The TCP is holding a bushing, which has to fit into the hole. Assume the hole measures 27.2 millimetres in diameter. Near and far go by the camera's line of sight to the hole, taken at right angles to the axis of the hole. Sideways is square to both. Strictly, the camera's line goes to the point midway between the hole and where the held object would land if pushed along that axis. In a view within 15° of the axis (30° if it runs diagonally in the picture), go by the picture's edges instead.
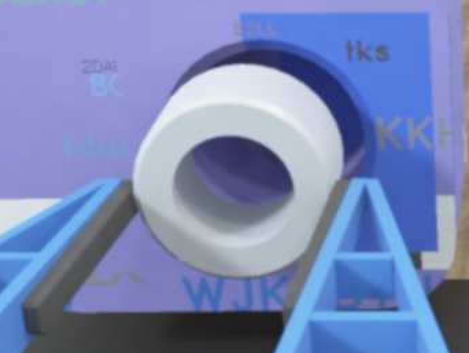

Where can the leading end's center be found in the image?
[249, 154]
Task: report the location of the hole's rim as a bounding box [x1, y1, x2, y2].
[175, 53, 362, 228]
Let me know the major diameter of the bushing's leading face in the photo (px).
190 px
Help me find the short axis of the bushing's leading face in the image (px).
171 px
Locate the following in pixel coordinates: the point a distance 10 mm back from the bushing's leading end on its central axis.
[239, 179]
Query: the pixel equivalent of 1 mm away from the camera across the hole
6.3
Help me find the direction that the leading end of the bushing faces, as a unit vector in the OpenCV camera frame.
[-0.07, -0.39, 0.92]
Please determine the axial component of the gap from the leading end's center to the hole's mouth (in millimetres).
5 mm
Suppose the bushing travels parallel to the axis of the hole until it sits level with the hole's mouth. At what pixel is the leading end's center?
[255, 143]
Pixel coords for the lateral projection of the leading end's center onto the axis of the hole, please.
[263, 153]
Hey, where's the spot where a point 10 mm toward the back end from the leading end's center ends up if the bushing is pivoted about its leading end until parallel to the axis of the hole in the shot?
[235, 179]
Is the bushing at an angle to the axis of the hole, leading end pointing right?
No
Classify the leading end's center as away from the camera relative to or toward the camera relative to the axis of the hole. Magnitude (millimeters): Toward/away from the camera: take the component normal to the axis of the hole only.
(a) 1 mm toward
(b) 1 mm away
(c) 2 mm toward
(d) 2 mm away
b
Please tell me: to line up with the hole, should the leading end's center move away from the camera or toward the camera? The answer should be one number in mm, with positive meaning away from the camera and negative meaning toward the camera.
-1
